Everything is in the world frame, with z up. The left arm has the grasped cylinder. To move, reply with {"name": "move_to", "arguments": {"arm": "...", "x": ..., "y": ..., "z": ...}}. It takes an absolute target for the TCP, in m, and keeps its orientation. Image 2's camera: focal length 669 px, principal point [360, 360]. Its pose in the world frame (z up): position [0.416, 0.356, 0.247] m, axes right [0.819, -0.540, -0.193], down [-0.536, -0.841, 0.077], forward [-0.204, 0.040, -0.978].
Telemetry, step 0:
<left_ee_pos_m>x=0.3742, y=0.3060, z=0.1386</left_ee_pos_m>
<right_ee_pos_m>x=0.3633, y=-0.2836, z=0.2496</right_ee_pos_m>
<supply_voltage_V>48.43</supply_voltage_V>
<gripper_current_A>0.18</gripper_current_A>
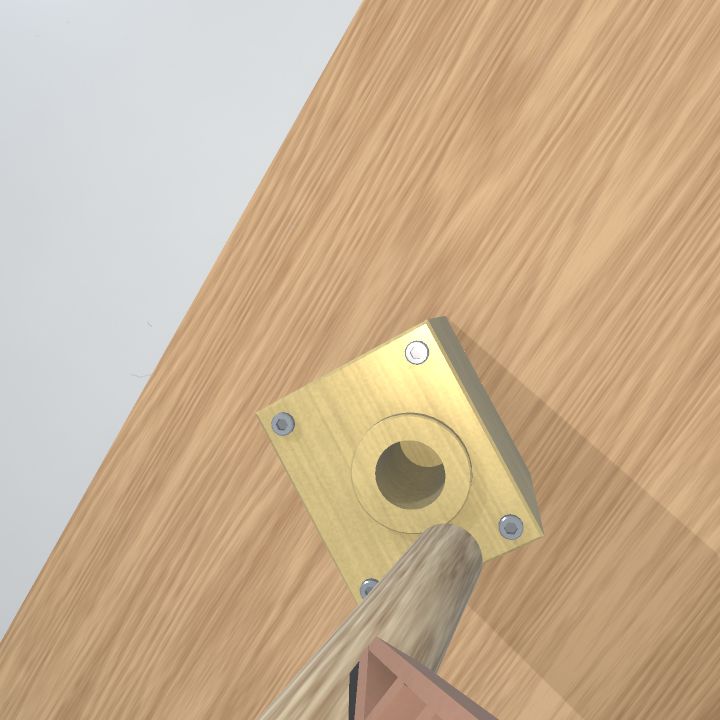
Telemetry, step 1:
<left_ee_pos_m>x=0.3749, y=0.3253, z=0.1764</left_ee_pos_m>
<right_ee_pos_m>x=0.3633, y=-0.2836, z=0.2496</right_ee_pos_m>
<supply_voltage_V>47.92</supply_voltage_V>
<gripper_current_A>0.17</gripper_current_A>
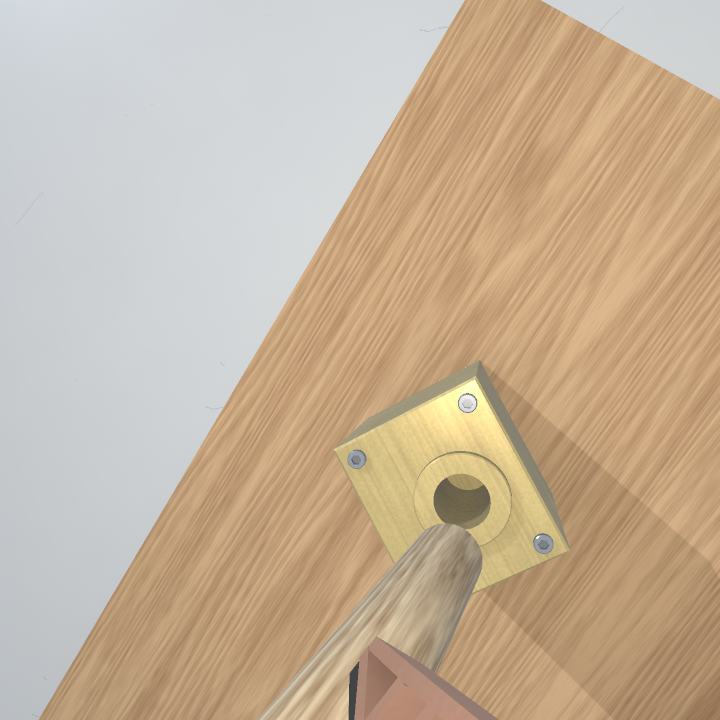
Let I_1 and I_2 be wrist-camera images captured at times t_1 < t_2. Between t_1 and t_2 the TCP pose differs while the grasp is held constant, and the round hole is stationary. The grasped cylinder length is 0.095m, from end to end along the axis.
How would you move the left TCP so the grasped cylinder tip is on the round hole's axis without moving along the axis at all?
{"name": "move_to", "arguments": {"arm": "left", "x": 0.3758, "y": 0.3246, "z": 0.1764}}
